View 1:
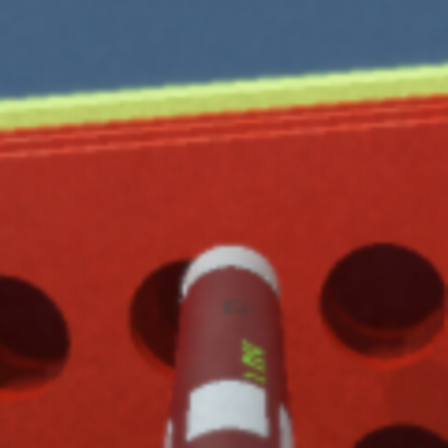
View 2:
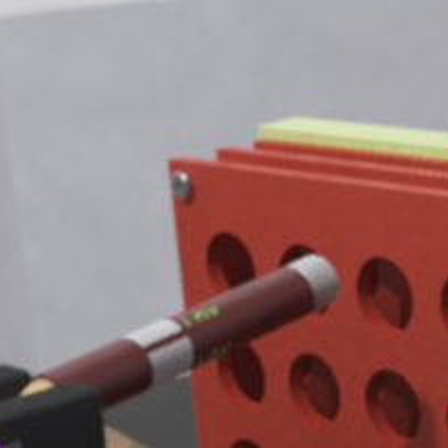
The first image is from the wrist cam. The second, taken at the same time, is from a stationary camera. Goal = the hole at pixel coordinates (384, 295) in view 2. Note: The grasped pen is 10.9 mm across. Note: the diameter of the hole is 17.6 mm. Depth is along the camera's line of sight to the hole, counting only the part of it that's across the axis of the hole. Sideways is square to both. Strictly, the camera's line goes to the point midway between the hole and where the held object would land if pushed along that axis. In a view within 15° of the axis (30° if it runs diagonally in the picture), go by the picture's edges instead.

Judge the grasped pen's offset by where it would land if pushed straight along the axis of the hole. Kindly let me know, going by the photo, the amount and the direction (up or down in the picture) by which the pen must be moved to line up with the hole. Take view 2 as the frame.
Down, 7.0 mm

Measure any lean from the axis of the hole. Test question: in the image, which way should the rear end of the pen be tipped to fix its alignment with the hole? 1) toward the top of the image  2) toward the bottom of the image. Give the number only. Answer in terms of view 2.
1

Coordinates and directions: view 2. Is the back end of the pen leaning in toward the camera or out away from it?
toward

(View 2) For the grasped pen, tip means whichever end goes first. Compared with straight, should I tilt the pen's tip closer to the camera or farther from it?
Closer to the camera.

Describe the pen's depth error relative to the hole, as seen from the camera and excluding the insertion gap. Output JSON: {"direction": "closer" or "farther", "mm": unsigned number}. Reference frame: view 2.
{"direction": "closer", "mm": 12.8}

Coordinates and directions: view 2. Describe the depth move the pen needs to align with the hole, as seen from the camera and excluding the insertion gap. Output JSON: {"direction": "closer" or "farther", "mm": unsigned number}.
{"direction": "farther", "mm": 12.8}
